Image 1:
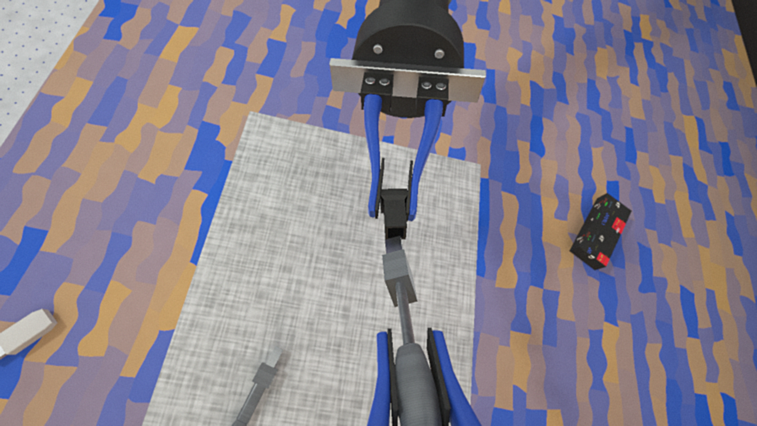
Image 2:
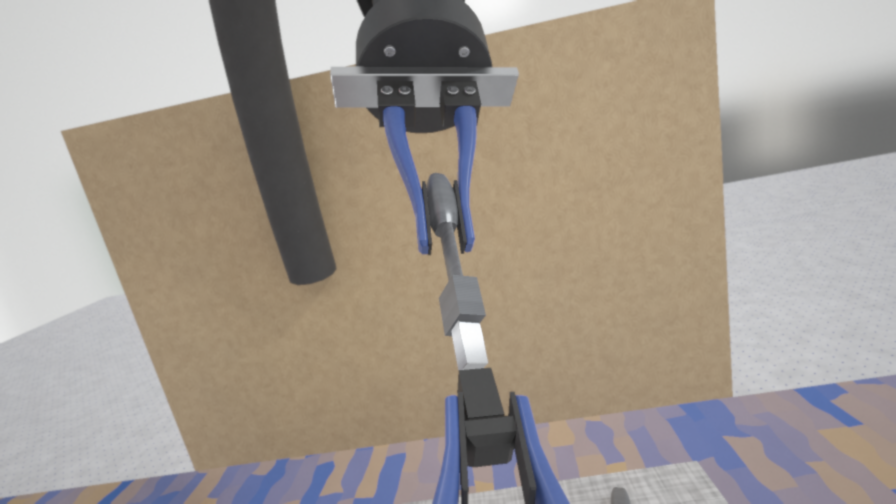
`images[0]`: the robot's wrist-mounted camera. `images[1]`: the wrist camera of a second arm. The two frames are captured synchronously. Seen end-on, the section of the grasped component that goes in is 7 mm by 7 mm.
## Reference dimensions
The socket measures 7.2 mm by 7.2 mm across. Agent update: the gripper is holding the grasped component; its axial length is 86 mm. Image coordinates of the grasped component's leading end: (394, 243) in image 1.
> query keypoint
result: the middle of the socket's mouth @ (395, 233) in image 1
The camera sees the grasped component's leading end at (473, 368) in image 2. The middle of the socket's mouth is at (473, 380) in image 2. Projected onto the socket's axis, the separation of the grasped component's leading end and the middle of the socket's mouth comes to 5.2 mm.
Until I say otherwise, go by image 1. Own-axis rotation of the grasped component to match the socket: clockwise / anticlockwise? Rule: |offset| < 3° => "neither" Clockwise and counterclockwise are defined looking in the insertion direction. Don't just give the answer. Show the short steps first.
Across its leading end, its midline runs from (386, 245) to (402, 241)
Matched to the socket, that would run from (386, 243) to (402, 243)
So it's rolled about 16° anticlockwise
Final answer: clockwise

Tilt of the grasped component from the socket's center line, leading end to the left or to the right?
left

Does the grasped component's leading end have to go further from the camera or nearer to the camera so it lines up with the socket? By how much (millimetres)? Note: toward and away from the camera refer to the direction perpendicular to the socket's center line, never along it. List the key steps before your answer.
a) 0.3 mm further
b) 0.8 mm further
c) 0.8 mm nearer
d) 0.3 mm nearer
Image 1: leading end at (394, 243), socket at (395, 233)
Image 2: leading end at (473, 368), socket at (473, 380)
Let g be the gap along the axis, d the offset away from image 1's camera, and s the offset to the right in image 1
s ≈ -1.0 mm
In image 1 it looks 4.6 mm out along the axis: 0.78 g + 0.63 d = 4.6
In image 2 it looks 3.4 mm out along the axis: 0.78 g - 0.6 d + 0.18 s = 3.4
Solving: g = 5.2 mm, d = 0.8 mm
Final answer: c

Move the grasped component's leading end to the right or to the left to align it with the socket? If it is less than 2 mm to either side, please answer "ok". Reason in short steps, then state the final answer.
Leading end at (394, 243), socket at (395, 233)
Gap along the axis ≈ 5.2 mm
Pushed straight in, it lands at (393, 234)
Its miss has a component of 2.2 px to the left
Scale that way ≈ 2.22 px/mm
Offset = 2.2 / 2.22 = 1.0 mm
Final answer: ok

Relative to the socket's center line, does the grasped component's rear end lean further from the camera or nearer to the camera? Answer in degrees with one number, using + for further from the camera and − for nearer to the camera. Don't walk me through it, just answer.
-17

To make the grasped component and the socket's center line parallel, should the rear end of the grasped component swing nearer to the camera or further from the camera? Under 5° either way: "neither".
further

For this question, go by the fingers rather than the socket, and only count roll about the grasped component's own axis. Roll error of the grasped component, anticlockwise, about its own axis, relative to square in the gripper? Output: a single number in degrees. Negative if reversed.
16

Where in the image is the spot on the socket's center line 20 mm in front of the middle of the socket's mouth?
(398, 270)

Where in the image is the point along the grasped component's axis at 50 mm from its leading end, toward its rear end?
(407, 333)

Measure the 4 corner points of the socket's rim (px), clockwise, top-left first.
(387, 228), (404, 227), (403, 237), (387, 238)

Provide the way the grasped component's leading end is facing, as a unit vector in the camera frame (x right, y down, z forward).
[-0.05, -0.51, 0.86]

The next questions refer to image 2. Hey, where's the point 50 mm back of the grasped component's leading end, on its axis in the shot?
(448, 245)

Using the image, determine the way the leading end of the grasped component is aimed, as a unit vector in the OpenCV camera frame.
[0.15, 0.77, -0.62]

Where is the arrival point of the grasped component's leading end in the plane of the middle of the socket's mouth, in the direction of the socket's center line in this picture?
(476, 381)

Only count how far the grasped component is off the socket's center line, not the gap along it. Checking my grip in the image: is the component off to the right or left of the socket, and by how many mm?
Right, 0.7 mm

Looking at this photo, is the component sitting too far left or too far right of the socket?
It's sitting too far right.
